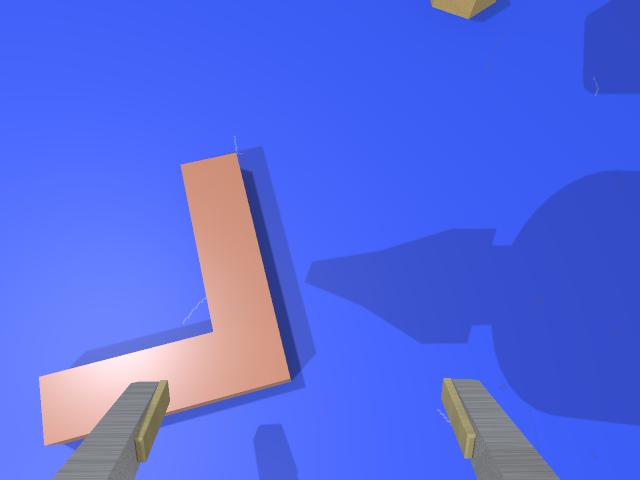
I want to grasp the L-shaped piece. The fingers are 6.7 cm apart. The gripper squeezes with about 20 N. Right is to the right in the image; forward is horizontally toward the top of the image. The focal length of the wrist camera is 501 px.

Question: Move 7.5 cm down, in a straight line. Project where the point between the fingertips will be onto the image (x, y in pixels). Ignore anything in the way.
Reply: (306, 400)

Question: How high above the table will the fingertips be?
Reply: -1.4 cm

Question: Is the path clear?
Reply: No.
